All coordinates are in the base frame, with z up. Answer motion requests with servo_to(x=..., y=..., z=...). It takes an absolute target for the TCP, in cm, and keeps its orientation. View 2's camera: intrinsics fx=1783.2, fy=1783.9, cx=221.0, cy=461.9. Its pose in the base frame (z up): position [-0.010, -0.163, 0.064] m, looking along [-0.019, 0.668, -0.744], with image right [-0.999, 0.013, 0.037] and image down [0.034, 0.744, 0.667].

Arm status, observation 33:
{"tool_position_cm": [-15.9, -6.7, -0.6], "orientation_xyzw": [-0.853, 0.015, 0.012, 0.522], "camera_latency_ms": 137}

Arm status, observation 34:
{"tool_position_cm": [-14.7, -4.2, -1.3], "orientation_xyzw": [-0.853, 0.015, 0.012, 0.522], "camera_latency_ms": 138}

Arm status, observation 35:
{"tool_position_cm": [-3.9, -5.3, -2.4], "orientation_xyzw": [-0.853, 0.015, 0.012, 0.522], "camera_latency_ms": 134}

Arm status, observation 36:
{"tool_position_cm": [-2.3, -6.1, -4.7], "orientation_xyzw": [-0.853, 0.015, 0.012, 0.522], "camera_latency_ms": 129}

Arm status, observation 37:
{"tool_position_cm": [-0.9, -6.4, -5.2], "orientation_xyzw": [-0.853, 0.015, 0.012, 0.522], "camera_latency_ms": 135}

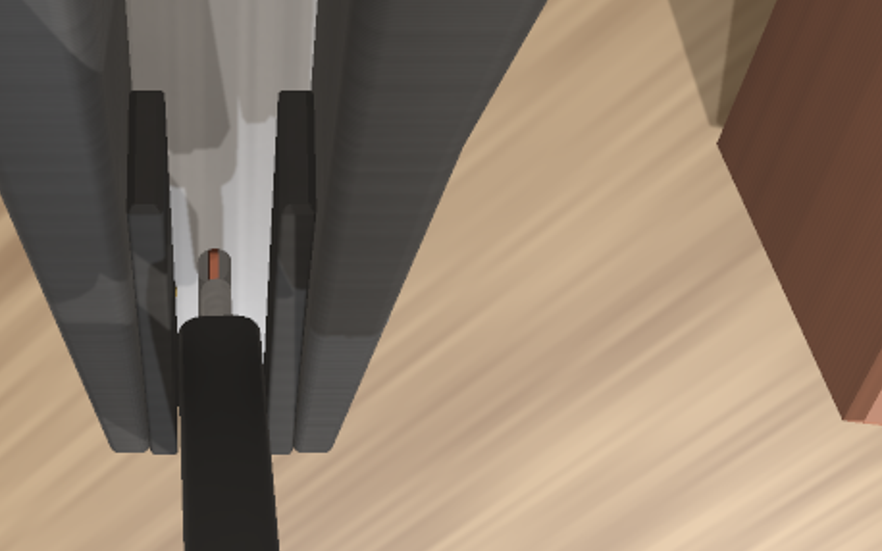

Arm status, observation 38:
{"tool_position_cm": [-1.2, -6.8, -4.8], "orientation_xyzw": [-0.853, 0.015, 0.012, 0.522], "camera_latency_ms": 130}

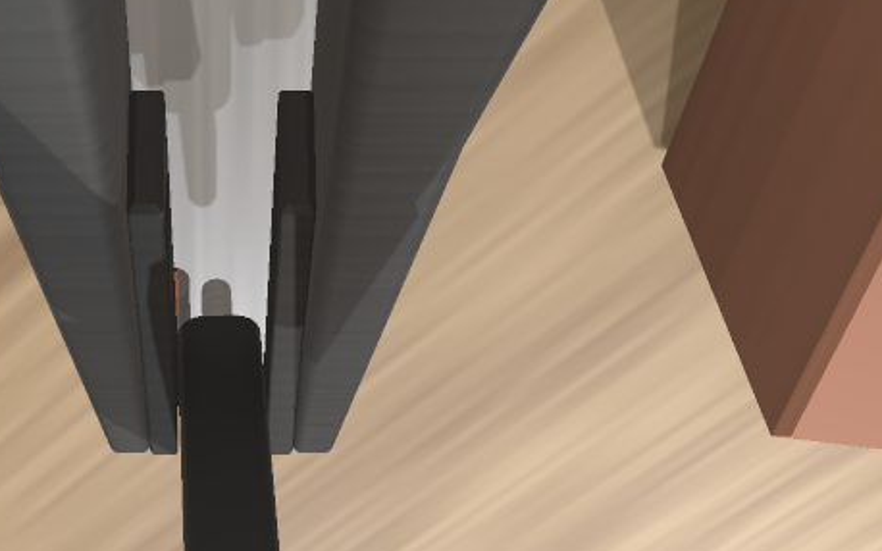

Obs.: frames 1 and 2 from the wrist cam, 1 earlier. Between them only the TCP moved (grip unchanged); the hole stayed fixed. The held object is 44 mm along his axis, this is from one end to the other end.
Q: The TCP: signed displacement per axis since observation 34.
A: [13.5, -2.6, -3.5]
